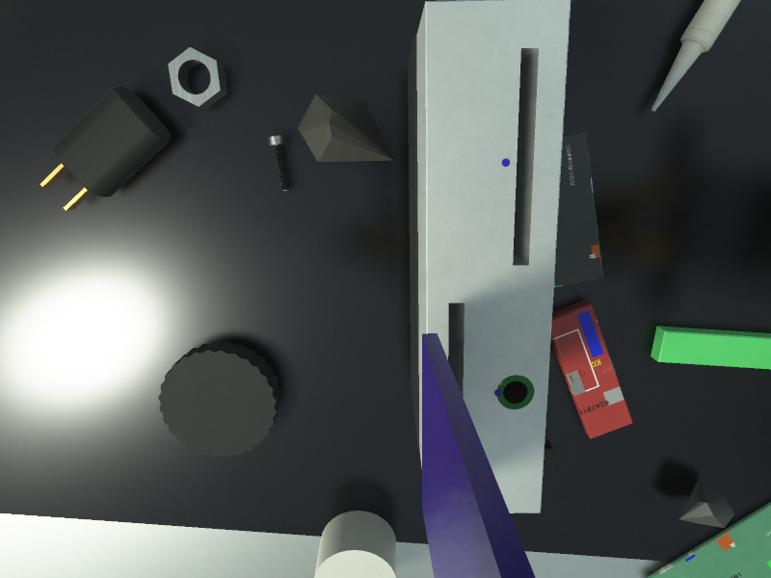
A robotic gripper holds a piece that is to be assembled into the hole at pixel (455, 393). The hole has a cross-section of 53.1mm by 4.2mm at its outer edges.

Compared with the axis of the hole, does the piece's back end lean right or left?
right
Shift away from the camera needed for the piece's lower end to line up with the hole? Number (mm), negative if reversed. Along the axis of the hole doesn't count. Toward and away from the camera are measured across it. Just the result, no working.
-3.0
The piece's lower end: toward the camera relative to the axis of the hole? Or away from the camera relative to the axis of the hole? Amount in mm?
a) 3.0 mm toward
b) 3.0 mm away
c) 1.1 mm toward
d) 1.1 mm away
b
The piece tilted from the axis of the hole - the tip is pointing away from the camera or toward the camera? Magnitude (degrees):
toward, 2.7°
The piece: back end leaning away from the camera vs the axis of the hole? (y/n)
yes
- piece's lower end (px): [429, 425]
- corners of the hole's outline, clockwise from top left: [448, 303], [464, 302], [461, 476], [447, 476]
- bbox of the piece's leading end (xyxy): [421, 332, 436, 508]
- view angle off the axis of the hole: 26.5°
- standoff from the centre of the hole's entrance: 9.0 mm
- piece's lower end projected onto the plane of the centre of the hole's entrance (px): [426, 409]
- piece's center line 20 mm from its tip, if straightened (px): [435, 468]
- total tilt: 3.7°
